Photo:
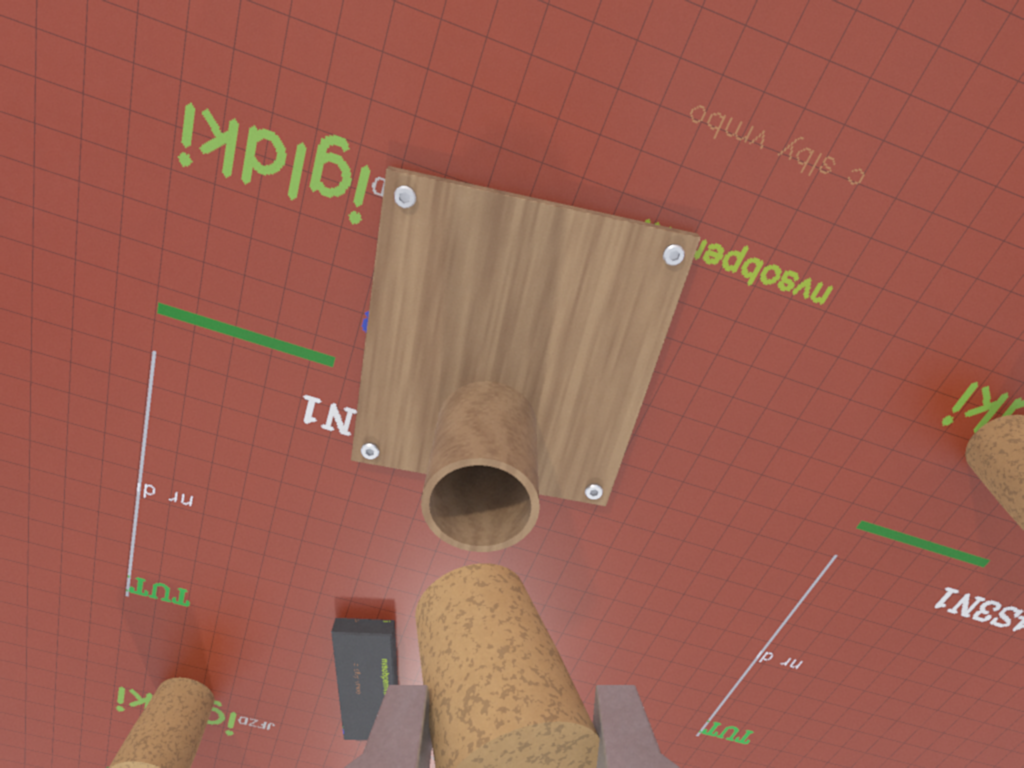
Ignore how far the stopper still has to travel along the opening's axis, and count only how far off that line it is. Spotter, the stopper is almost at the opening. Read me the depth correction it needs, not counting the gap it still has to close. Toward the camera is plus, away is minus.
-5 mm
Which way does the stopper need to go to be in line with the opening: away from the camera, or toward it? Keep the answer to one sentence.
It needs to go away from the camera.
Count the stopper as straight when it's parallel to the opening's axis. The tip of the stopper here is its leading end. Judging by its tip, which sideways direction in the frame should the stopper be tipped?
Right
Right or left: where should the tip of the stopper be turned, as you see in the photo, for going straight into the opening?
right
